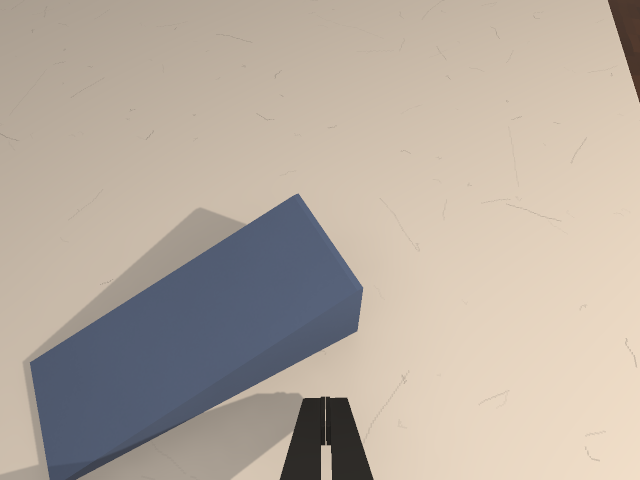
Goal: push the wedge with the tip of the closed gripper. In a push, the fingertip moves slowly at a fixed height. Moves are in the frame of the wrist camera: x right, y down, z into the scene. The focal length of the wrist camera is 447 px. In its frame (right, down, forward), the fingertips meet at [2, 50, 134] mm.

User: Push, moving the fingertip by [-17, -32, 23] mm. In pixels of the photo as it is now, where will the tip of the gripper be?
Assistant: [277, 291]

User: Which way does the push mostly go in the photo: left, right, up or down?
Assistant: up

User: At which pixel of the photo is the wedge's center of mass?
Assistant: [231, 316]

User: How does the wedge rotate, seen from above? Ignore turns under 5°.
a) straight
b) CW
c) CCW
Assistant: c
